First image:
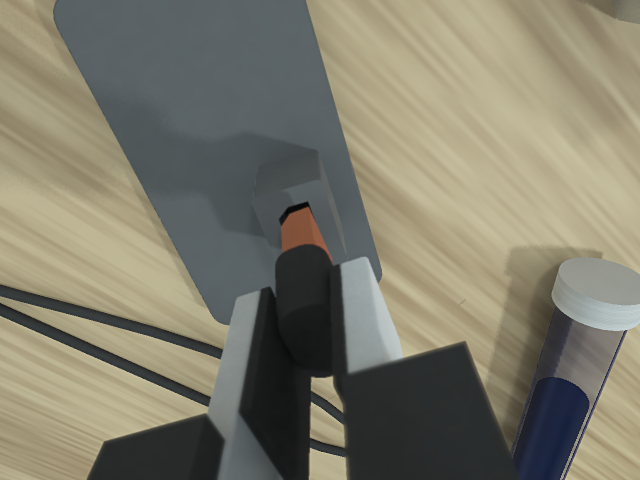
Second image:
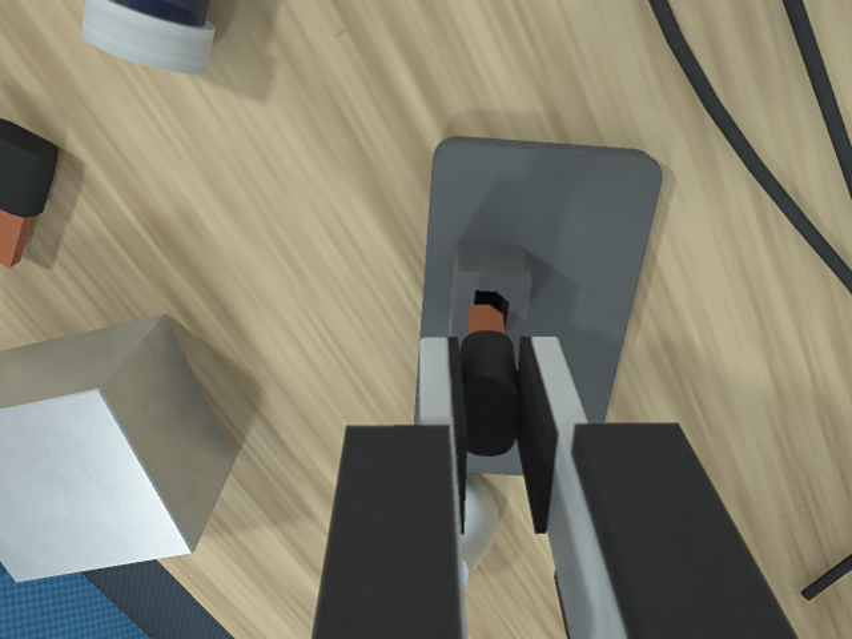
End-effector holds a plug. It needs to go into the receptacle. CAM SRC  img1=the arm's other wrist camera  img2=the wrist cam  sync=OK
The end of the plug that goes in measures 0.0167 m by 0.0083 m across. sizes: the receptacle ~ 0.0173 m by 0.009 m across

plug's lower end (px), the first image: (305, 238)
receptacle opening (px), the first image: (301, 233)
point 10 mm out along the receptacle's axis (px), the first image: (302, 253)
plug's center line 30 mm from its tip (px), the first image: (315, 316)
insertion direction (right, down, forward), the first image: [-0.04, -0.51, 0.86]
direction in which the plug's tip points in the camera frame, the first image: [-0.10, -0.53, 0.84]
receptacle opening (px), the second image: (489, 321)
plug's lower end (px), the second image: (485, 334)
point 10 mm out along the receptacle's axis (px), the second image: (491, 340)
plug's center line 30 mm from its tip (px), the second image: (487, 397)
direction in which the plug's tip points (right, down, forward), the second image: [0.07, -0.42, 0.91]
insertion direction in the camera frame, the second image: [0.03, -0.46, 0.89]
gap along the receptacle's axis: 5 mm
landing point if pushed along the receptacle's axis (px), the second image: (483, 325)
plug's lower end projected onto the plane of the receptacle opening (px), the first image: (304, 228)
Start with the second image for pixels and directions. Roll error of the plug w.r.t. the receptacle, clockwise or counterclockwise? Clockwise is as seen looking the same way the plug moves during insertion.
counterclockwise
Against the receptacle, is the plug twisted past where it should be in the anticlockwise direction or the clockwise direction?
anticlockwise
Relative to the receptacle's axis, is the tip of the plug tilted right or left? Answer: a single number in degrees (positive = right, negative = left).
+1.9
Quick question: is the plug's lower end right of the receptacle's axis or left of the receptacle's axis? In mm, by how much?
left, 1 mm
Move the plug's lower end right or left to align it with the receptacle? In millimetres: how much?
right, 1 mm
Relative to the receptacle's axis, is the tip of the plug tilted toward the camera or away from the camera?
away
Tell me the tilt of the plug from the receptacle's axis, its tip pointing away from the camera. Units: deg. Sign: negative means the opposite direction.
+2.8
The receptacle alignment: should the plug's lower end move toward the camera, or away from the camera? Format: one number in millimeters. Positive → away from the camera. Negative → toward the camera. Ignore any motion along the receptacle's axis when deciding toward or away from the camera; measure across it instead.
-1
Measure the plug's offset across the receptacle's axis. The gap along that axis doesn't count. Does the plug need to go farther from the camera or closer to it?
Closer to the camera, by 1 mm.
